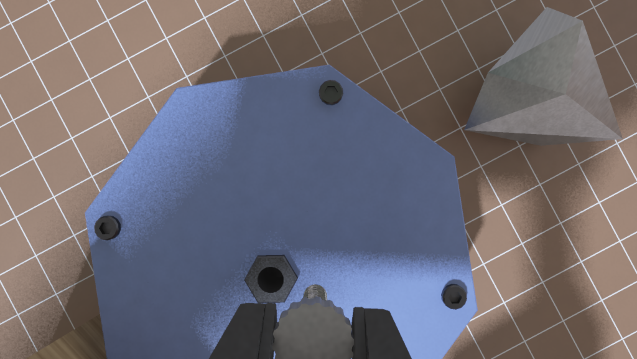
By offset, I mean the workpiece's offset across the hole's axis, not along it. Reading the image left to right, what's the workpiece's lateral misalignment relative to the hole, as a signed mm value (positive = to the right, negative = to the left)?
+13 mm
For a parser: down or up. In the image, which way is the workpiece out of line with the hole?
down
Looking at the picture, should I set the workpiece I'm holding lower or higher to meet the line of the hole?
higher
